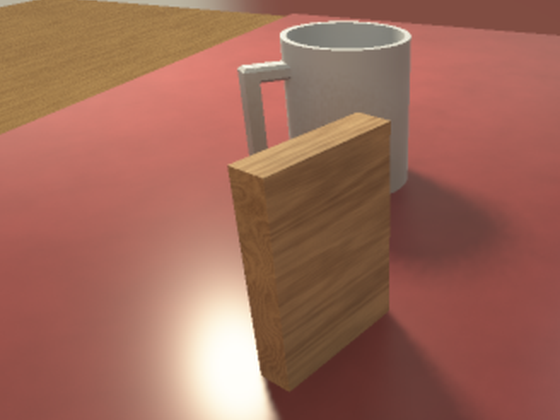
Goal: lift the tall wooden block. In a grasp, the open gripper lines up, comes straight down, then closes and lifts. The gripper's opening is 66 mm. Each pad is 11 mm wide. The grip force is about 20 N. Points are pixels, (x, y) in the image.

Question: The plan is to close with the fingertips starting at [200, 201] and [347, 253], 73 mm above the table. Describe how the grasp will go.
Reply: It's held firmly, and lifts cleanly.
